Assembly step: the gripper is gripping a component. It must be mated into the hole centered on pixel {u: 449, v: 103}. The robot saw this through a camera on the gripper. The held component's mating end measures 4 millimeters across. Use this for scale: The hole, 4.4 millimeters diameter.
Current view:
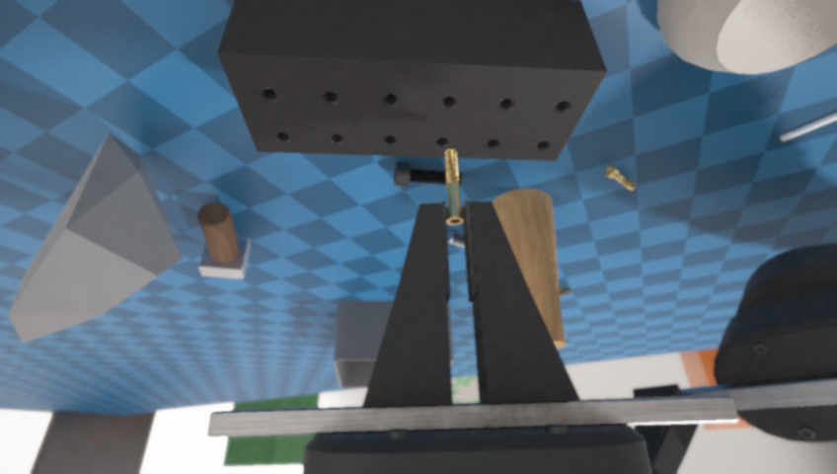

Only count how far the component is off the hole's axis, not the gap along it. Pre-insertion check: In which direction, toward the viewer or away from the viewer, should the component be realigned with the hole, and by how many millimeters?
Toward the viewer, 10.2 mm
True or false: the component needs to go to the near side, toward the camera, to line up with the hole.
True
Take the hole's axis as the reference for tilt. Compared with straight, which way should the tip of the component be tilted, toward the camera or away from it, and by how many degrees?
Away from the camera, 6°
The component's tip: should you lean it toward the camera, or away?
away
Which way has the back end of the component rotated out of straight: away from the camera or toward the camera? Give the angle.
Away from the camera, 6°
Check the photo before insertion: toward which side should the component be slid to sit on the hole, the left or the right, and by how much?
The right, 0.9 mm
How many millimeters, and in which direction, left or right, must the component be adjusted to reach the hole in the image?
0.9 mm, right
